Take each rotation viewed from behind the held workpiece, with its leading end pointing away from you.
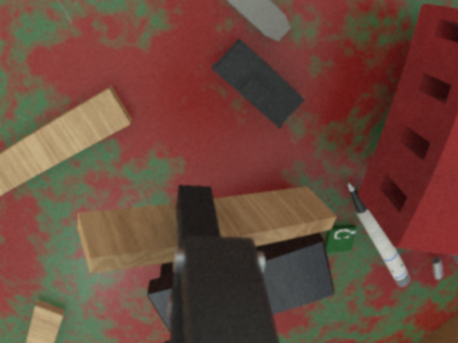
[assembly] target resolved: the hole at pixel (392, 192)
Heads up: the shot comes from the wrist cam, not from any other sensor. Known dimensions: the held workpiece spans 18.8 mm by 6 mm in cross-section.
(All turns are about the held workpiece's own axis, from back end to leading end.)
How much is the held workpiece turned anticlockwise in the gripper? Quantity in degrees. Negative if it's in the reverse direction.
-0.5
